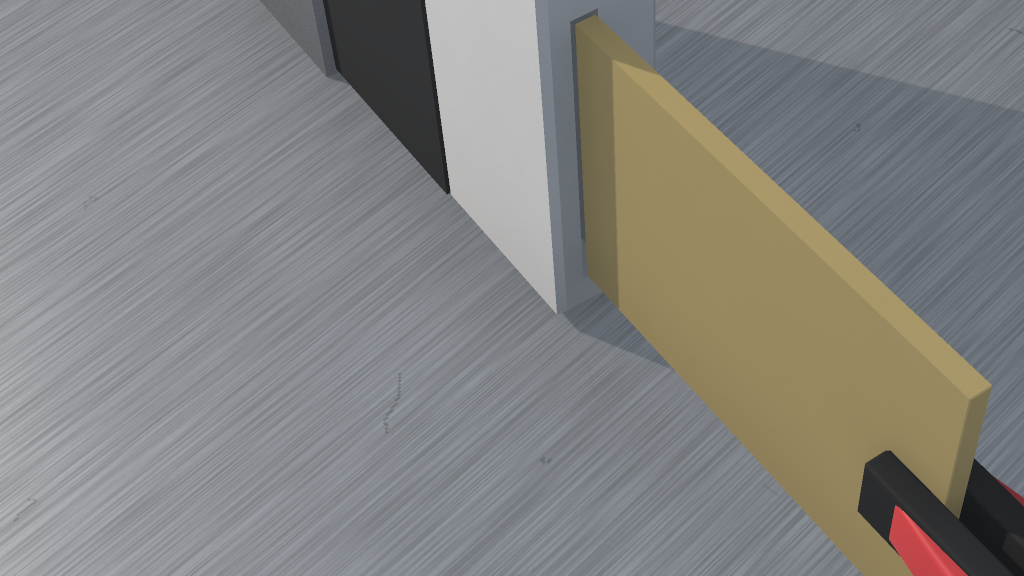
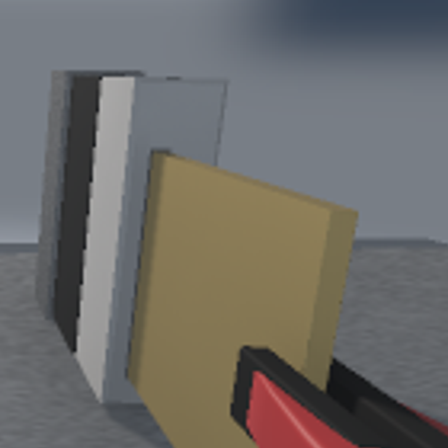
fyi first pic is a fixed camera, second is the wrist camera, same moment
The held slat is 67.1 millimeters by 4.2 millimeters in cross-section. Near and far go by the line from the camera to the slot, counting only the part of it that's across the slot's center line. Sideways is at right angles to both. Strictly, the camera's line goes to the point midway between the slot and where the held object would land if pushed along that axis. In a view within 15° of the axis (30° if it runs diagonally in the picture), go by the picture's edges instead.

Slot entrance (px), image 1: (589, 153)
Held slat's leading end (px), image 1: (590, 154)
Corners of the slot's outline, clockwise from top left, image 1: (570, 21), (597, 8), (606, 265), (583, 278)
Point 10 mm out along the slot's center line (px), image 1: (620, 185)
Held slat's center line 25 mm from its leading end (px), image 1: (669, 234)
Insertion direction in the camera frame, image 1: [-0.54, -0.62, 0.56]
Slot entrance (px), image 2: (147, 269)
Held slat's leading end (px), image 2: (147, 269)
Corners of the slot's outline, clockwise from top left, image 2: (150, 148), (171, 149), (144, 380), (124, 379)
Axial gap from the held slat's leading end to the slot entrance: 0.1 mm
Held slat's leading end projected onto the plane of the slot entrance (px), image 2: (147, 269)
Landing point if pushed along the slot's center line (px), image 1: (589, 153)
